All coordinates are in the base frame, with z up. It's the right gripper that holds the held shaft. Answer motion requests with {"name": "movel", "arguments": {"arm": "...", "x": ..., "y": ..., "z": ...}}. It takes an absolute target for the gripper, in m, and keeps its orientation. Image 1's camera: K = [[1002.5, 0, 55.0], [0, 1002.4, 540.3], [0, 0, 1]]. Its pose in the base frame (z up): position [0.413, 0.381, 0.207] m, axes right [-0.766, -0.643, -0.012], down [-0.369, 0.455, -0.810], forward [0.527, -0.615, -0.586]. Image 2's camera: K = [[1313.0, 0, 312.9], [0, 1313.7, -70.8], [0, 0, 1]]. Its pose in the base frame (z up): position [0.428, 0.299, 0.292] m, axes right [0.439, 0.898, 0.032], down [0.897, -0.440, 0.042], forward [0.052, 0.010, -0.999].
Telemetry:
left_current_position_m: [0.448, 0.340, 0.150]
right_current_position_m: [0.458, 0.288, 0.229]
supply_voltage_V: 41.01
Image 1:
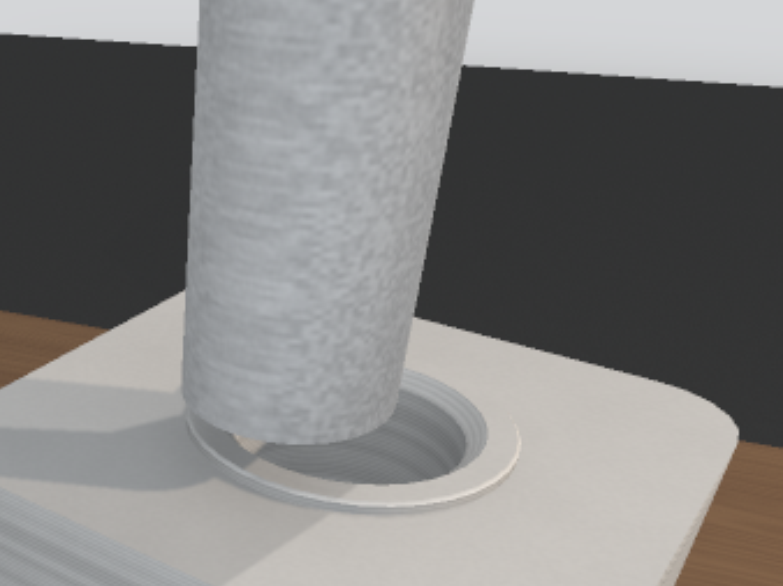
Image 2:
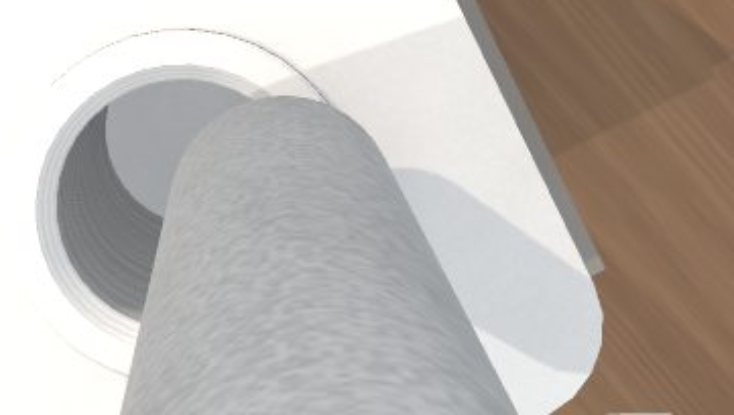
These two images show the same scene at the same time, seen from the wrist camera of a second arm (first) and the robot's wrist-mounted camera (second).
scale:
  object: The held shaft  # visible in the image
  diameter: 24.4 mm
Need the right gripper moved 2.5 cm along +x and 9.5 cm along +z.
{"name": "movel", "arguments": {"arm": "right", "x": 0.483, "y": 0.288, "z": 0.324}}

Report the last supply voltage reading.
41.01 V
